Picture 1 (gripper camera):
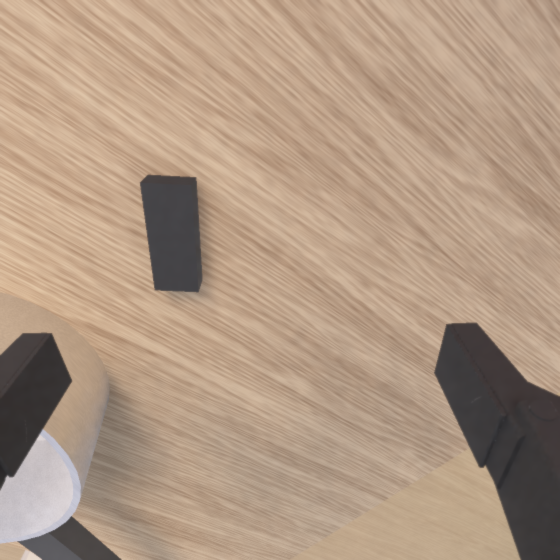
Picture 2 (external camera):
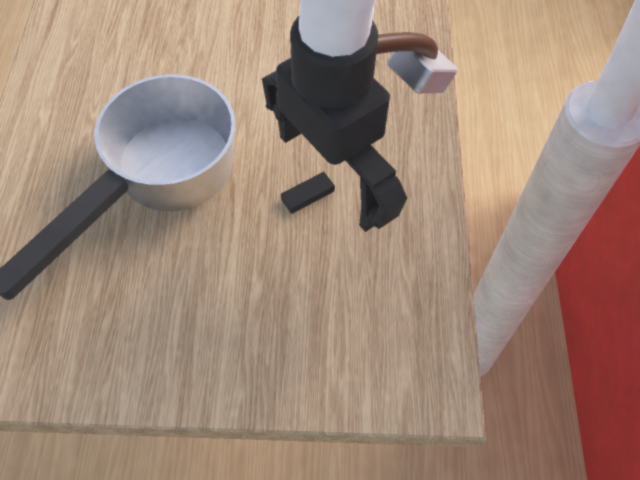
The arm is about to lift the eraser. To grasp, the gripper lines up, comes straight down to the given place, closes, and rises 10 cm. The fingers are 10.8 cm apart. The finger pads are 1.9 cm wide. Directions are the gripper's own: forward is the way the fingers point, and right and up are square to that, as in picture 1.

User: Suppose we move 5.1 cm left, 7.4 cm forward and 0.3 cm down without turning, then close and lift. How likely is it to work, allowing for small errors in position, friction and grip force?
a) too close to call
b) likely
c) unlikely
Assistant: b

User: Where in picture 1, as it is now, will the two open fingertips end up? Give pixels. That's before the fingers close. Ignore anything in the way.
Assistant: (31, 253) and (267, 247)

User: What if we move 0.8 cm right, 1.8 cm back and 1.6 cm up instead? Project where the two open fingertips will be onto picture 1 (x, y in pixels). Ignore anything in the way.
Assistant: (41, 357) and (519, 346)

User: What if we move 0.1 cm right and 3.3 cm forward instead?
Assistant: (108, 294) and (409, 287)
